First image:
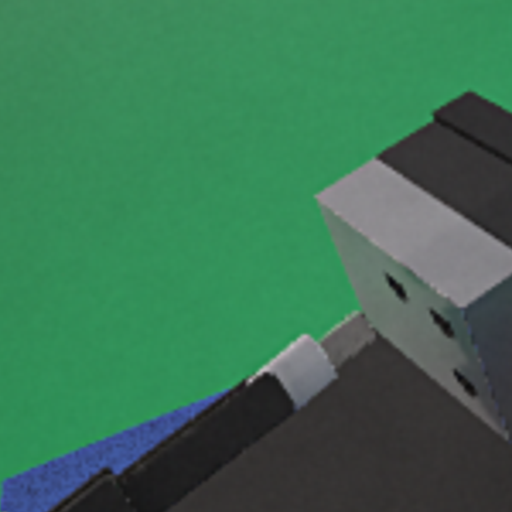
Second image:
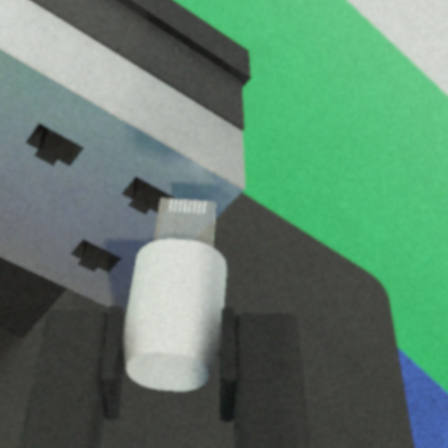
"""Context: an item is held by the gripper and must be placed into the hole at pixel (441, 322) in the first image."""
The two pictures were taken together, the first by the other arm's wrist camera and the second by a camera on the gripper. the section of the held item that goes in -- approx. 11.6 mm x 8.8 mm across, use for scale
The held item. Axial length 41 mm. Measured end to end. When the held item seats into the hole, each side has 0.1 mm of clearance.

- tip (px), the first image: (363, 320)
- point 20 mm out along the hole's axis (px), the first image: (387, 361)
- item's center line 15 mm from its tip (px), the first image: (321, 354)
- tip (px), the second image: (188, 210)
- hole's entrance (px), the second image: (148, 196)
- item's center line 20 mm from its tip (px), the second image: (179, 282)
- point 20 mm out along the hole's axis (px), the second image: (143, 252)
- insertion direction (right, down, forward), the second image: [0.02, -0.69, 0.73]
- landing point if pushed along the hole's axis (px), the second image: (190, 149)
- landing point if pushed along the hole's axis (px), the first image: (425, 277)
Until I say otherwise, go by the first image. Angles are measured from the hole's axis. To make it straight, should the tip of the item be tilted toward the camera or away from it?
The tip should be tilted 4° away from the camera.
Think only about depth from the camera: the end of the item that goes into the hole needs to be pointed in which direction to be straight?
Away from the camera
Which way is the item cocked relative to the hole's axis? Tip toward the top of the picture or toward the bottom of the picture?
up
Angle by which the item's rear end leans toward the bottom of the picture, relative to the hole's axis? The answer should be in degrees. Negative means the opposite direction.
4
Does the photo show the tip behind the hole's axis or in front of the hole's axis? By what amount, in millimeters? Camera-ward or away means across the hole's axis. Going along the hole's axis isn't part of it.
11.4 mm in front
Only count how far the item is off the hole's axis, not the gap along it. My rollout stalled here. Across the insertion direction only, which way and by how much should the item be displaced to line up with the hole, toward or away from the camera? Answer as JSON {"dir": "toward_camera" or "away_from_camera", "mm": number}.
{"dir": "away_from_camera", "mm": 11.4}
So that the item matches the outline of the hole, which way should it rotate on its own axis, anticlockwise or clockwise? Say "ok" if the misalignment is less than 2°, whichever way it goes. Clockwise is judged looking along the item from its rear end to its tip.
clockwise
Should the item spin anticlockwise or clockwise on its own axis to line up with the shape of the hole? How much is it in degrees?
35° clockwise
